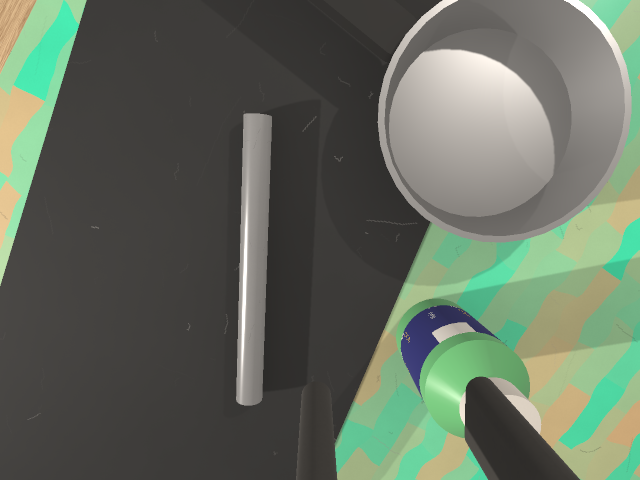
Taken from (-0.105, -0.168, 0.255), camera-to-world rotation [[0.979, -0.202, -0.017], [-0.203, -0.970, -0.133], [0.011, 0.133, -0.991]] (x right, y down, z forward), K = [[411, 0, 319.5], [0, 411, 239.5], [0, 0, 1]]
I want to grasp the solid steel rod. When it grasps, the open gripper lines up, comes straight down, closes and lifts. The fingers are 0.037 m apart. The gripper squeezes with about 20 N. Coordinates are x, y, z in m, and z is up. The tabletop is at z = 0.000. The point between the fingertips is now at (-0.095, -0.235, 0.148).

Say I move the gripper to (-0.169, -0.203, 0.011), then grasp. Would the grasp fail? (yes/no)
yes
